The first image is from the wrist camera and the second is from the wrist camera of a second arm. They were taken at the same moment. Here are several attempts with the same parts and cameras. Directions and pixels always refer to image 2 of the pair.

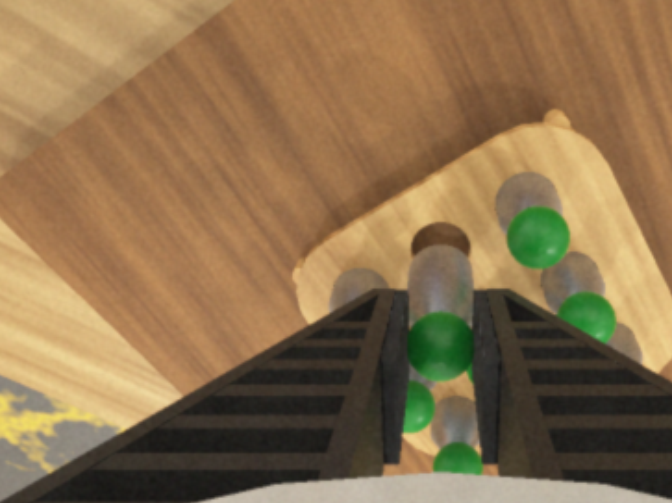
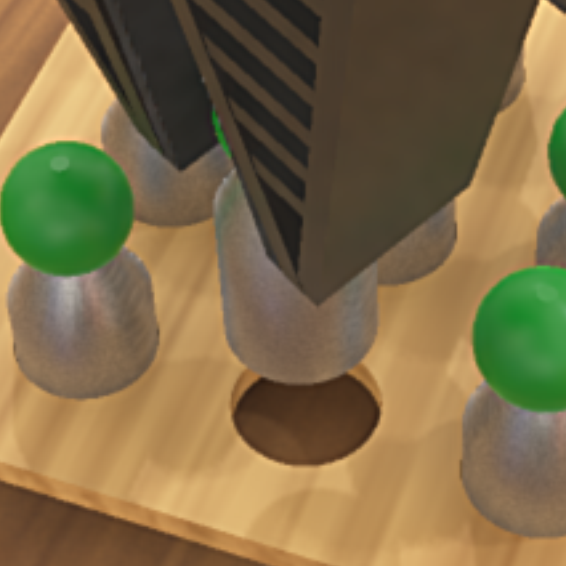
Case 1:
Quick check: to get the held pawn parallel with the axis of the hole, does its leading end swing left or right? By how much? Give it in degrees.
0°

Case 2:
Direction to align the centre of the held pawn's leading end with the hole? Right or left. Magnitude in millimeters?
0 mm

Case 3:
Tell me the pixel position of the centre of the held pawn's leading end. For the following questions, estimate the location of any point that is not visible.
[301, 325]

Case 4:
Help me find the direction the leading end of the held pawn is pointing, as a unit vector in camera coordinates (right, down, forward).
[0.10, 0.72, 0.69]

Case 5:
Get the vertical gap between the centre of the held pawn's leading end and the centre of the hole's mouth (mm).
12

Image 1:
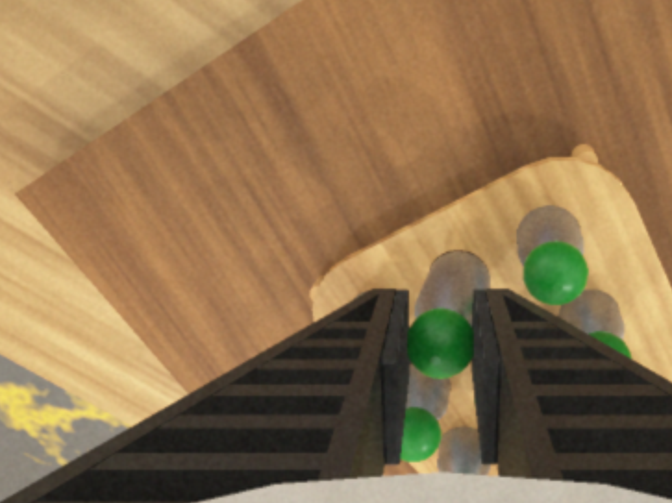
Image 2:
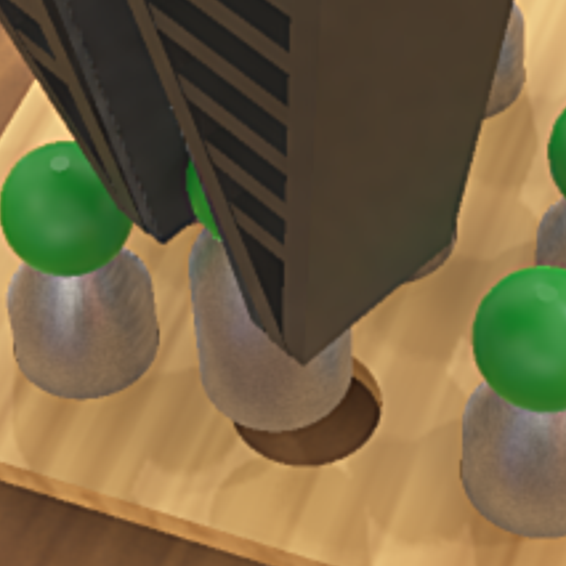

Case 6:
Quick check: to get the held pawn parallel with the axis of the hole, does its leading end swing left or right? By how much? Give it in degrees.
0°

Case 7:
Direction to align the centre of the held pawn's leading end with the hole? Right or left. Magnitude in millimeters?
3 mm right

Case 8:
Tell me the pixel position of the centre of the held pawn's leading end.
[276, 368]

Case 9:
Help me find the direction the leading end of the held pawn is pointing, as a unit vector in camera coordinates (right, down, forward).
[0.10, 0.66, 0.74]

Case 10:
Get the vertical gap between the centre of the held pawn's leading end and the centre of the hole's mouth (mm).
7

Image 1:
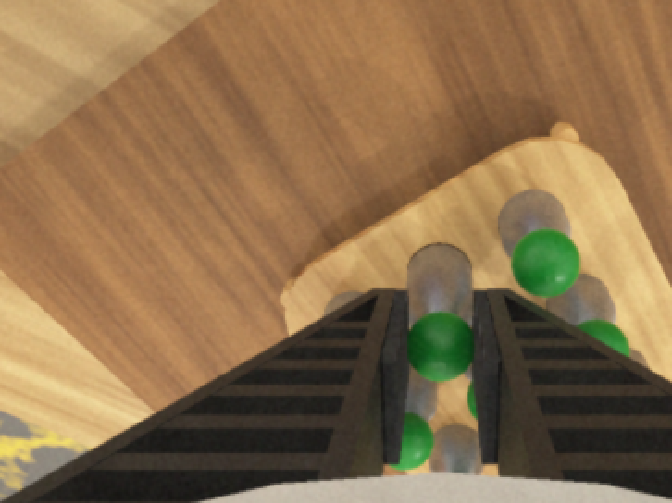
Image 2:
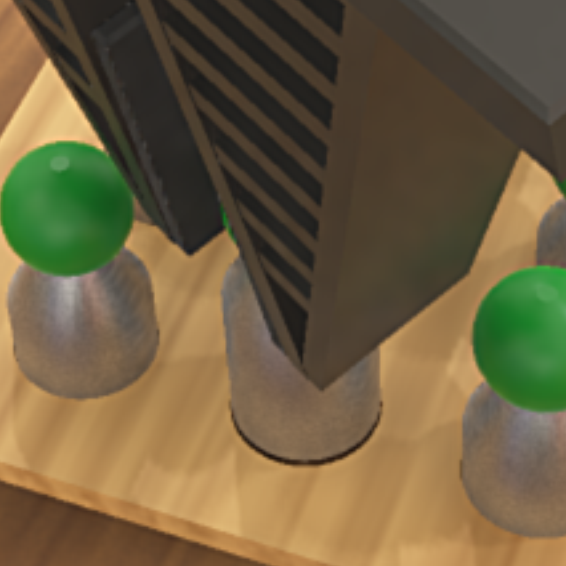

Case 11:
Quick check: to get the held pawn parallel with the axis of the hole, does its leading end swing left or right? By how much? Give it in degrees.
0°

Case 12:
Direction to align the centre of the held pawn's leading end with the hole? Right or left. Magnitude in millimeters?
0 mm

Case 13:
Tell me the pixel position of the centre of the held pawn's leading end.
[306, 402]

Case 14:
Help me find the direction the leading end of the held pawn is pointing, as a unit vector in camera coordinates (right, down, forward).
[0.10, 0.72, 0.69]

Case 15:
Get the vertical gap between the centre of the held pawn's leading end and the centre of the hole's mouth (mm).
0

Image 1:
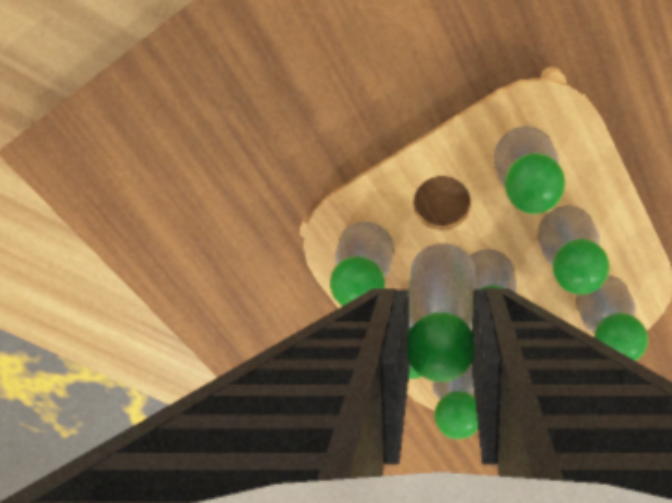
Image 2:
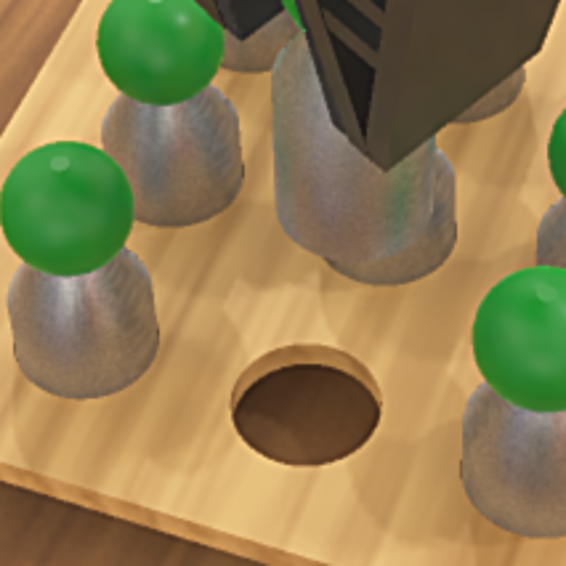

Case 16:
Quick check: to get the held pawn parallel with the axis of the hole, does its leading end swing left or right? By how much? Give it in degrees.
2° right

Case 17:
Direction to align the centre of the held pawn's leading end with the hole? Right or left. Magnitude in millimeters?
5 mm left

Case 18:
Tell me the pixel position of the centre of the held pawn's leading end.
[353, 205]

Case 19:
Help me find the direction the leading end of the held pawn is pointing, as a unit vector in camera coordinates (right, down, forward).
[0.07, 0.72, 0.69]

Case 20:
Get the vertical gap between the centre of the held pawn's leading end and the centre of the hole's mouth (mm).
23

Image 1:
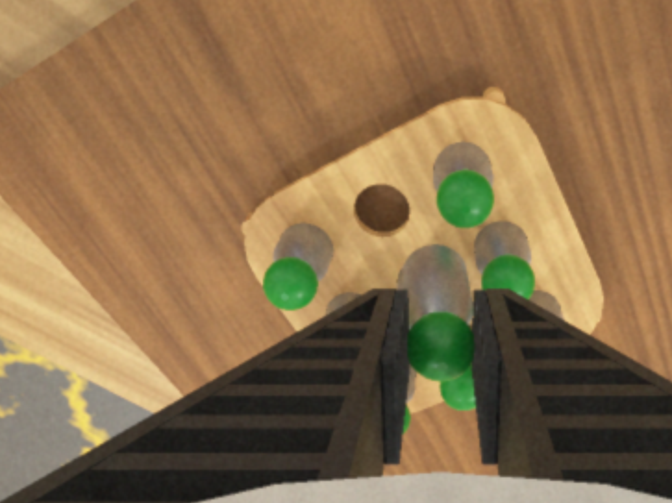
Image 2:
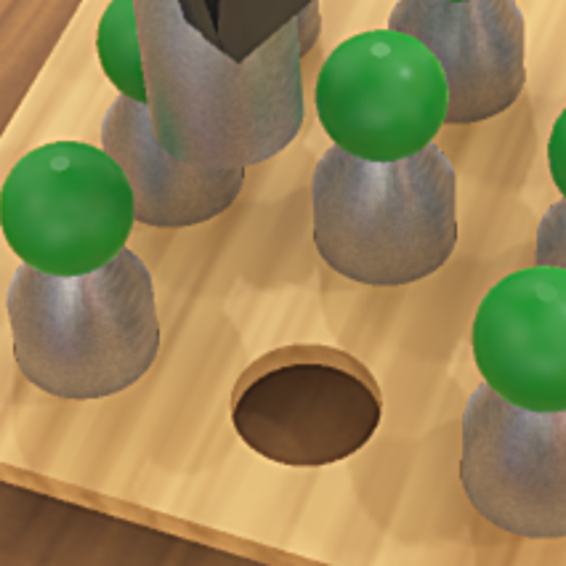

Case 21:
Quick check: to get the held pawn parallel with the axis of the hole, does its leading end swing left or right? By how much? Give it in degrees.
1° left

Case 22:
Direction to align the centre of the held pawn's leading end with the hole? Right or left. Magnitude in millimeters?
5 mm right

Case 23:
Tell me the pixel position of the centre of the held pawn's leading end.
[227, 117]

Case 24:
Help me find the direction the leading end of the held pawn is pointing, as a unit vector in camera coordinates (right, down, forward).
[0.12, 0.74, 0.66]

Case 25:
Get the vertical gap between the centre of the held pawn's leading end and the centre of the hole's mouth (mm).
26

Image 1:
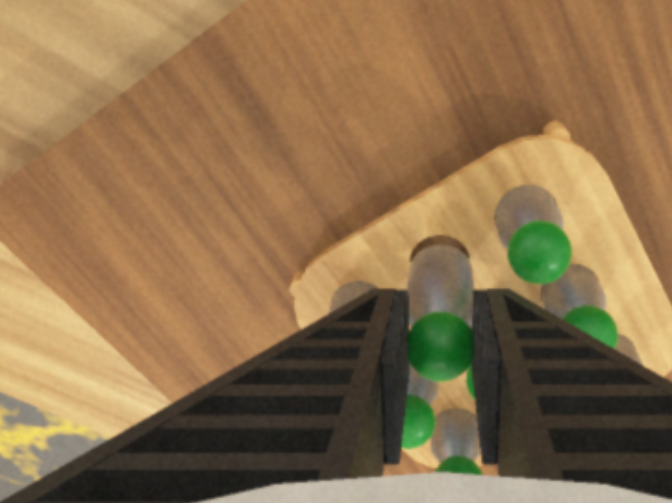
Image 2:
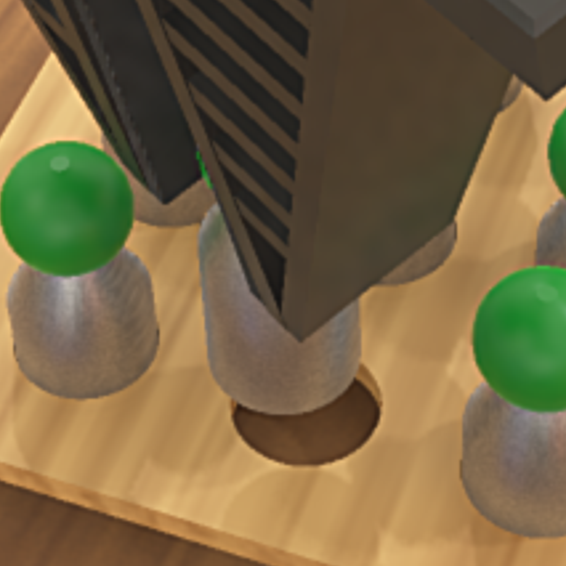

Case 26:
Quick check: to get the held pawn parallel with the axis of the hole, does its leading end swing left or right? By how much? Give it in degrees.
0°

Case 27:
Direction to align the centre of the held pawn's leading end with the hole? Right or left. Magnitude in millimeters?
2 mm right

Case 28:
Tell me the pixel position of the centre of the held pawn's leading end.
[284, 355]

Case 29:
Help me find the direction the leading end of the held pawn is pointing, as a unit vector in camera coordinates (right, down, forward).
[0.09, 0.71, 0.70]

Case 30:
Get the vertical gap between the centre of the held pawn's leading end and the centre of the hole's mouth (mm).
9
